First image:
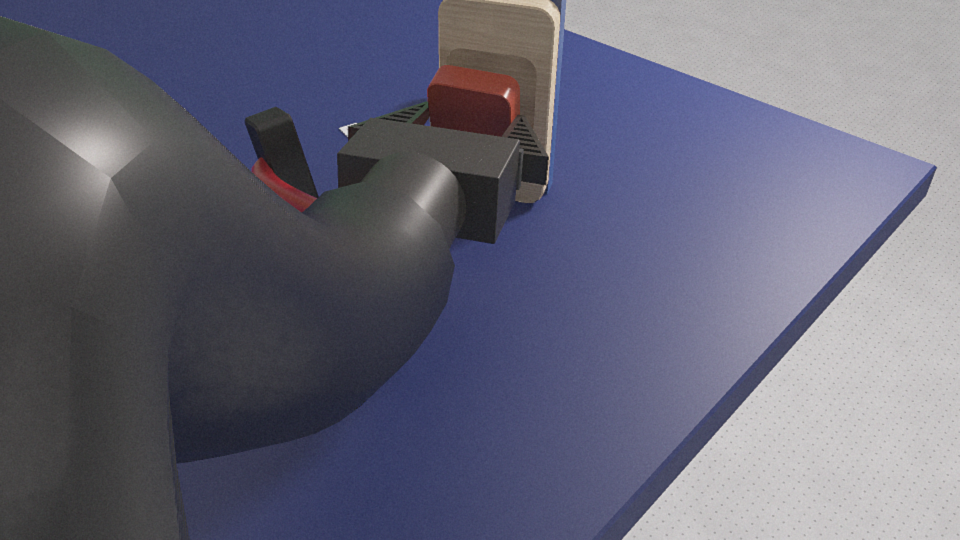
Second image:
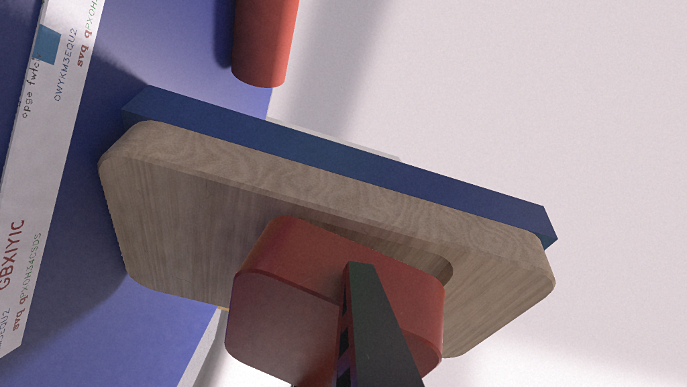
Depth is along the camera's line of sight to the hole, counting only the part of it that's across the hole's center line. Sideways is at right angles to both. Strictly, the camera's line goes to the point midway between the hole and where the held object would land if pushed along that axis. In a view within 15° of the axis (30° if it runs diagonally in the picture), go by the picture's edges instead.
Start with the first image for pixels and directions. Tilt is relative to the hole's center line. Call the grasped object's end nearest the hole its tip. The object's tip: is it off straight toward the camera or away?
Toward, by 10°.
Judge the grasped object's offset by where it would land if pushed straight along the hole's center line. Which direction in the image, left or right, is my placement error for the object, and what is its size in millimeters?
Left, 3.0 mm
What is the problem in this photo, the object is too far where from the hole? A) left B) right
A
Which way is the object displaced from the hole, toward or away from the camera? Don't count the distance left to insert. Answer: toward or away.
away
